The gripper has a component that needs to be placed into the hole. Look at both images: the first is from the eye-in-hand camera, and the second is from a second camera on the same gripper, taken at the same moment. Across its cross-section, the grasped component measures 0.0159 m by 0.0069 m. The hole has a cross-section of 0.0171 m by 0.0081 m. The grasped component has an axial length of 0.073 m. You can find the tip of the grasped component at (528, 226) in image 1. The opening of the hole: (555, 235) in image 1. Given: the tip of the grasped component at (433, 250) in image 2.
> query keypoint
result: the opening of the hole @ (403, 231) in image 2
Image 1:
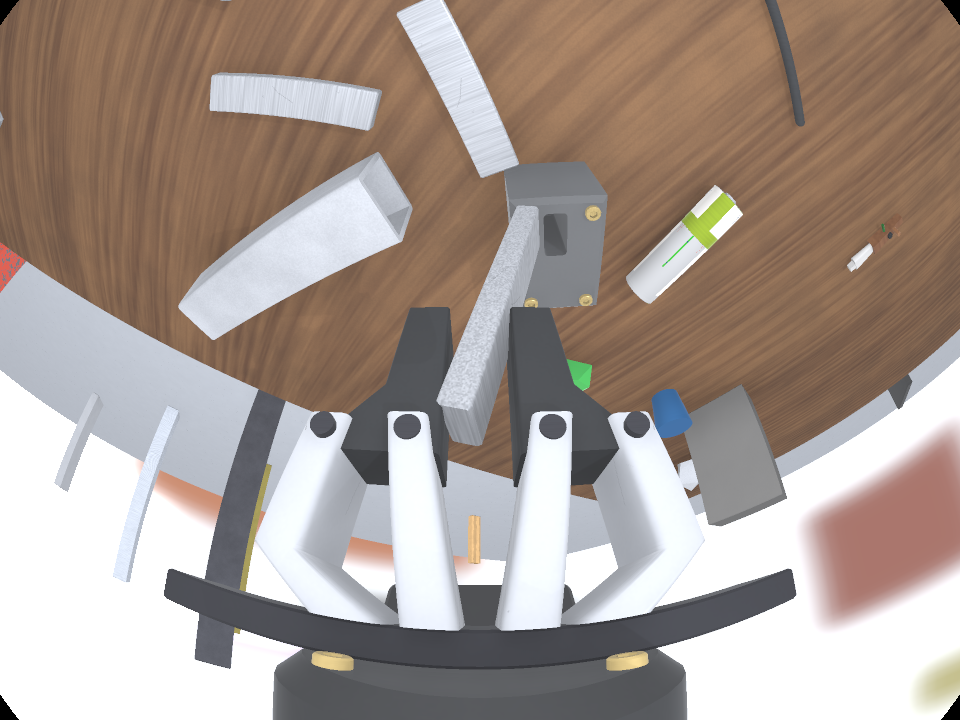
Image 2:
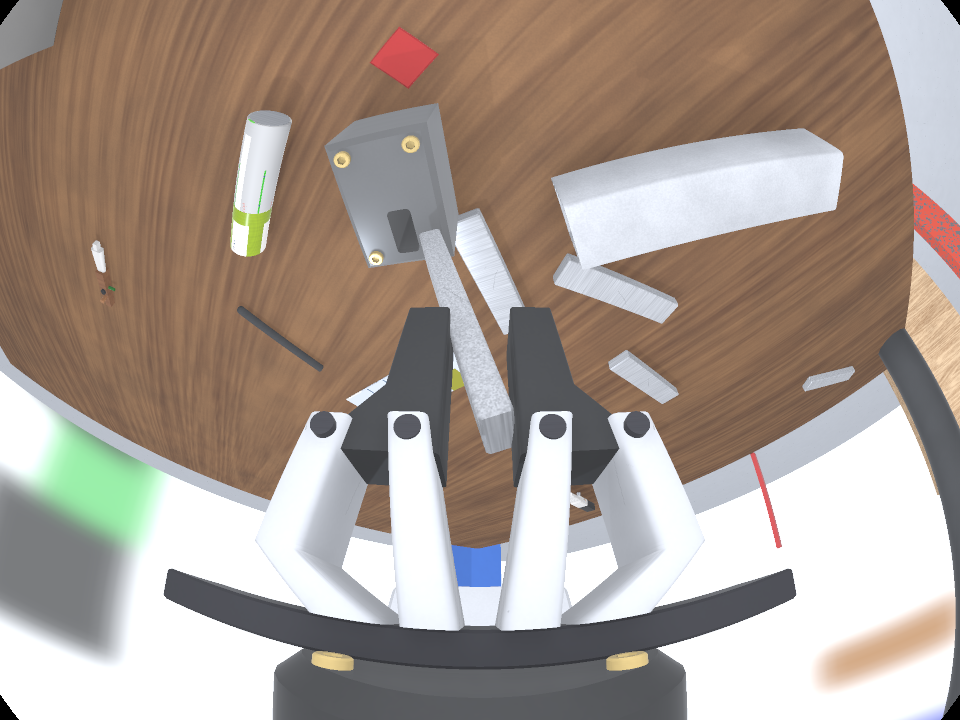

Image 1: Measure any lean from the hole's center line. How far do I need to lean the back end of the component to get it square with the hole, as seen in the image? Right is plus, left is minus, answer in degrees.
16°
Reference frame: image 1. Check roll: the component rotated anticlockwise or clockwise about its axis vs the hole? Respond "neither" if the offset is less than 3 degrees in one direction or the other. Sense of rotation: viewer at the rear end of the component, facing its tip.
neither
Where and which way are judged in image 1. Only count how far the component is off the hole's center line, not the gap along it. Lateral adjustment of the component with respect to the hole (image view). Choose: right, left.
Right
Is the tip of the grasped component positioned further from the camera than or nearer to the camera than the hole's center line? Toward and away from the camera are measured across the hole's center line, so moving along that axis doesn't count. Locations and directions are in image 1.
Nearer
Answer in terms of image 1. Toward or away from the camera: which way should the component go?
Away from the camera
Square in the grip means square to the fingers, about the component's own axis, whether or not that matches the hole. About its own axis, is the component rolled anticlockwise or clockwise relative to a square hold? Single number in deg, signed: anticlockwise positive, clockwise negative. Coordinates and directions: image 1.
7
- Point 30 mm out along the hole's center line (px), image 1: (572, 290)
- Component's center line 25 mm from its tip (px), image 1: (512, 272)
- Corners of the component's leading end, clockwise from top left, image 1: (518, 206), (536, 207), (537, 245), (521, 244)
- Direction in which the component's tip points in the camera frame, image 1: [0.27, -0.77, 0.58]
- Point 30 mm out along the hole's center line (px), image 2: (386, 286)
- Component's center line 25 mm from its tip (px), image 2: (448, 292)
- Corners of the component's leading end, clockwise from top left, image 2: (420, 234), (437, 229), (445, 265), (429, 269)
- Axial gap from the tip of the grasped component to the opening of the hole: 4 mm
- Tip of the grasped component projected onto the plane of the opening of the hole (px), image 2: (434, 243)
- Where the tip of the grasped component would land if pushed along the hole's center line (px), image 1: (527, 220)
